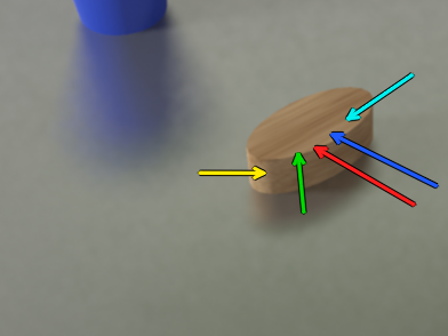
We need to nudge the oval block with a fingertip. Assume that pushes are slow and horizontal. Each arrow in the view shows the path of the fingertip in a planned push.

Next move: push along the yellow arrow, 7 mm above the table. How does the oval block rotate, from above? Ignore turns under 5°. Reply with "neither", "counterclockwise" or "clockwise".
counterclockwise

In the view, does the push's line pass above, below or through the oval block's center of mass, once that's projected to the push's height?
Below it

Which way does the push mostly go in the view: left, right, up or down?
right

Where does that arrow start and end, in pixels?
From (200, 172) to (263, 173)
